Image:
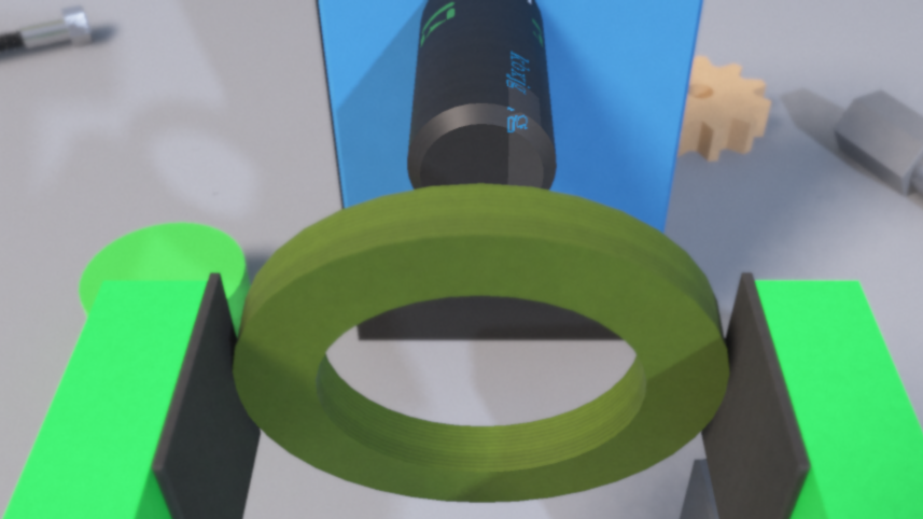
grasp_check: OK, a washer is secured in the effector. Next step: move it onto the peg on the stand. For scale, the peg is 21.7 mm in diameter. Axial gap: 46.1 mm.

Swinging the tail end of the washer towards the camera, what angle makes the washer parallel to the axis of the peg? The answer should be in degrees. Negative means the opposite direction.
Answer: 8

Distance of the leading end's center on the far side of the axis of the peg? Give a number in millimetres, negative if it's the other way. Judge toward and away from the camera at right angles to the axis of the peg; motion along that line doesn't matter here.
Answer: -13

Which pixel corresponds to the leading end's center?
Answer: [481, 346]

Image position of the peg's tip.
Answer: [481, 175]

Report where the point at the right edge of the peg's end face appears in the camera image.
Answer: [543, 175]

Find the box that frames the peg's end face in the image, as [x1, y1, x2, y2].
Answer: [420, 124, 543, 223]

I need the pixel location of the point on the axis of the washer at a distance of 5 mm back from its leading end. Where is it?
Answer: [480, 389]

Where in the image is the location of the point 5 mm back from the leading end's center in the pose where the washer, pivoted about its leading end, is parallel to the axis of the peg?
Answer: [481, 384]
